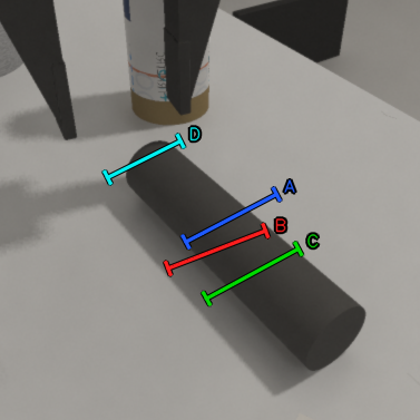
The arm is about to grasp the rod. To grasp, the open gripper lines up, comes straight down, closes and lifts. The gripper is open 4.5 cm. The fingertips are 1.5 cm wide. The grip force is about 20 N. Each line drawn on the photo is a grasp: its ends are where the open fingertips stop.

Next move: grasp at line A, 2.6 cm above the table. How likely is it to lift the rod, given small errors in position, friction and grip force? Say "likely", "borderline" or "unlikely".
unlikely
